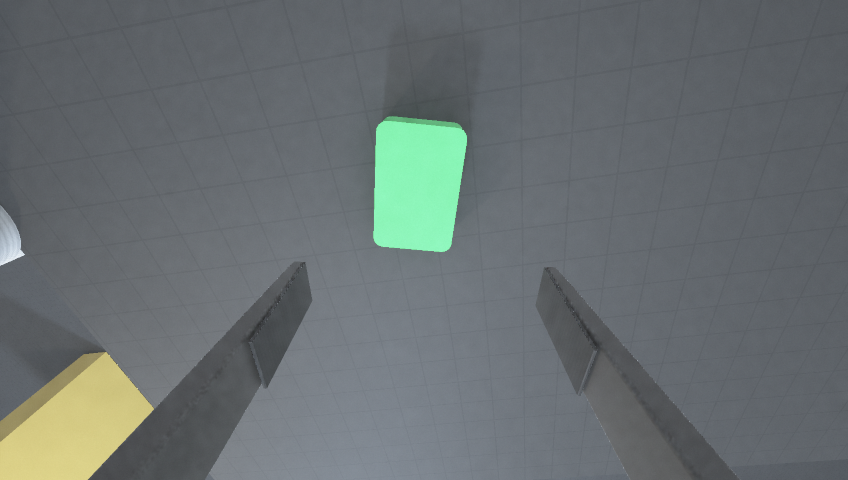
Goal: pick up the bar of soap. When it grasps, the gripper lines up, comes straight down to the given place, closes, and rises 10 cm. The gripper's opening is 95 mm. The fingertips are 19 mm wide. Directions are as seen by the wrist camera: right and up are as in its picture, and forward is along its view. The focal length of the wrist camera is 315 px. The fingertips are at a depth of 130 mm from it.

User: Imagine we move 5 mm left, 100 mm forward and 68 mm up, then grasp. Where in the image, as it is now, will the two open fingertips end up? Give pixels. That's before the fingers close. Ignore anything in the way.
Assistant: (351, 170) and (481, 173)

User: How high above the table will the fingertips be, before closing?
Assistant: 15 mm

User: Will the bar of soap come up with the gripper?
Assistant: Yes.

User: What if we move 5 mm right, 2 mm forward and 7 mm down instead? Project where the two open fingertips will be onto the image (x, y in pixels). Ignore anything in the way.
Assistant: (323, 296) and (550, 301)

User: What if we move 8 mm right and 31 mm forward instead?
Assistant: (346, 273) and (532, 277)

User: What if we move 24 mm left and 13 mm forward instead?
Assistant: (266, 278) and (475, 282)

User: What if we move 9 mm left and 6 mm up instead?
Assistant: (286, 267) and (516, 272)
